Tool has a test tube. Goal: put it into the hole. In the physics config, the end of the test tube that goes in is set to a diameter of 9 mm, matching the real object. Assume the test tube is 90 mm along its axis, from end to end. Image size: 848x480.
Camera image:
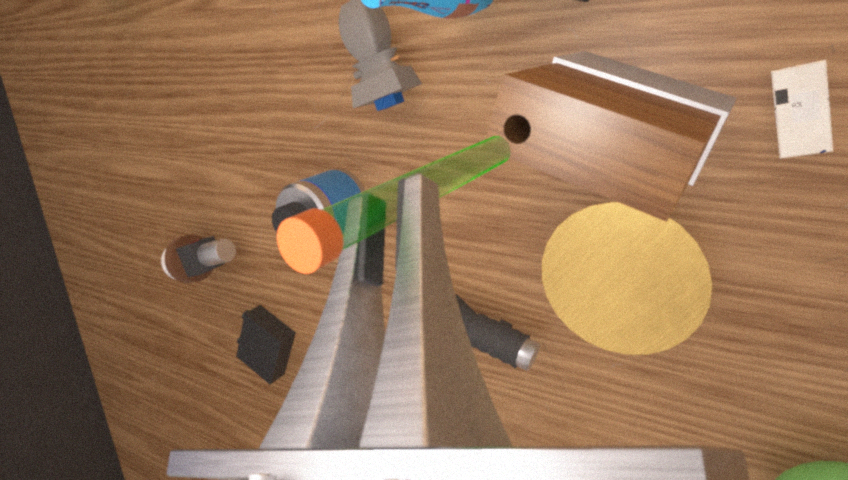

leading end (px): (498, 149)
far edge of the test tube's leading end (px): (487, 154)
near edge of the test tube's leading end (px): (509, 144)
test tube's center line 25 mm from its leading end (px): (461, 167)
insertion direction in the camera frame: [0.51, -0.33, 0.79]
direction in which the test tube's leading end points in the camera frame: [0.51, -0.33, 0.79]
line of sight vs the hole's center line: 24°
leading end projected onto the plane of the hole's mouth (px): (522, 138)
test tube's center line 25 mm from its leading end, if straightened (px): (461, 167)
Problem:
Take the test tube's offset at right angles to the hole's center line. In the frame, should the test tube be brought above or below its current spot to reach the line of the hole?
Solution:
Above
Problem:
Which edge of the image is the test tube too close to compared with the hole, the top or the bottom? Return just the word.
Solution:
bottom
